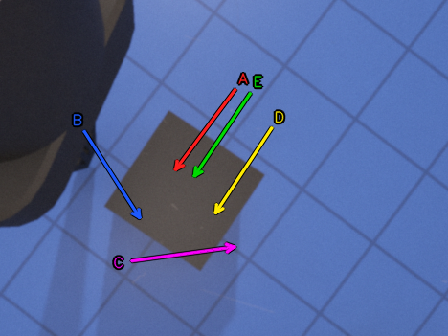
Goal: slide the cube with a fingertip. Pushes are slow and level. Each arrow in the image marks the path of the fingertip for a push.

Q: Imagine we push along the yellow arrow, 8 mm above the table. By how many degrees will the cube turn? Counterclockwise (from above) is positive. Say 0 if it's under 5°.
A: -41
